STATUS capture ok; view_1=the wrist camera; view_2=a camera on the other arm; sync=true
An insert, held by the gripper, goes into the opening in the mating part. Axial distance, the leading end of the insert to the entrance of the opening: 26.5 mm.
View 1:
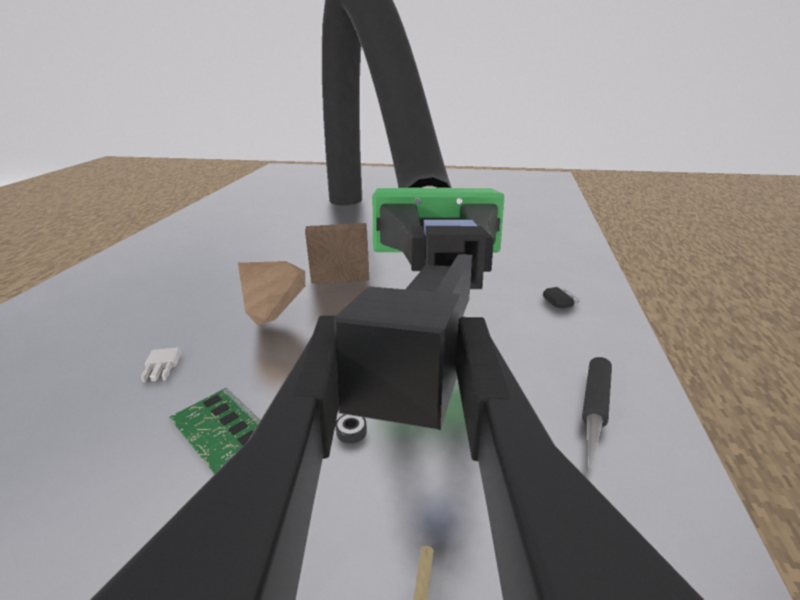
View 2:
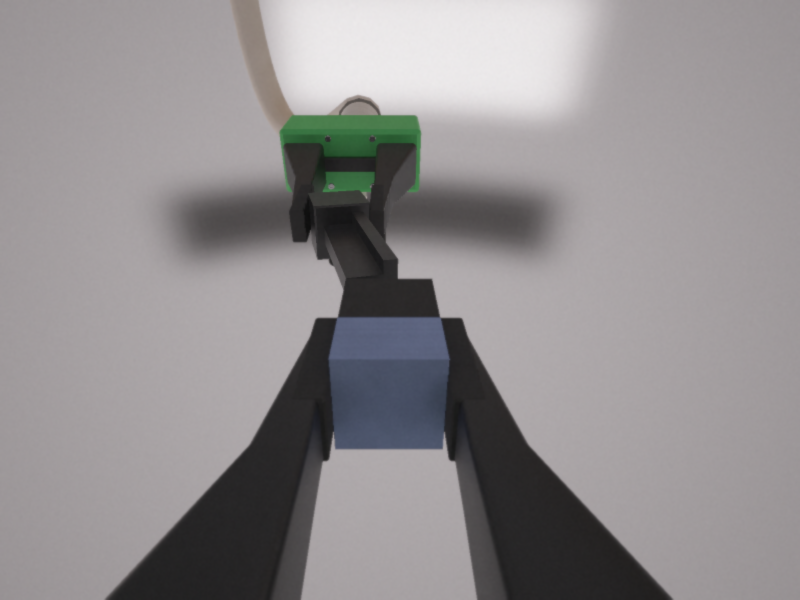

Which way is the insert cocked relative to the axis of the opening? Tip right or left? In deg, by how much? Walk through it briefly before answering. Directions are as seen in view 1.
Tip at (447, 275)
50 mm back along its center line: (427, 309)
If it were straight, that would be at (459, 310)
The difference has a component of 32.4 px left
At about 2.56 px/mm, that's 32.4 / 2.56 = 12.7 mm
Its tail end leans asin(12.7 / 50) = 15° that way, so its tip points right
So: Right, 15°
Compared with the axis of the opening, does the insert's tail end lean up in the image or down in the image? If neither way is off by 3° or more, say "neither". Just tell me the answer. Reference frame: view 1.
neither
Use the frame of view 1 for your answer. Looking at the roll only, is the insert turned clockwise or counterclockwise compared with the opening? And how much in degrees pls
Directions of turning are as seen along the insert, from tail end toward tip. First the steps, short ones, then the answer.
Across its tip, its midline runs from (425, 274) to (470, 277)
Matched to the opening, that would run from (425, 274) to (470, 277)
So it's rolled about 0°
So: 0°
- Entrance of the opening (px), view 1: (455, 262)
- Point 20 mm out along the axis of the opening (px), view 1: (460, 271)
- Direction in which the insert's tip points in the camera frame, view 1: [0.28, -0.31, 0.91]
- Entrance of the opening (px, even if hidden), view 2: (389, 316)
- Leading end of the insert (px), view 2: (372, 285)
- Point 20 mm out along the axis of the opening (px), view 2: (389, 293)
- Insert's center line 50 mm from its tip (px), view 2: (351, 246)
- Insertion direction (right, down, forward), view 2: [0.00, 0.44, -0.90]
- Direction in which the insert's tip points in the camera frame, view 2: [0.25, 0.44, -0.86]
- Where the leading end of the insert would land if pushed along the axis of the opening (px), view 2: (370, 315)
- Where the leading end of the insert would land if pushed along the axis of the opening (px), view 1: (443, 263)
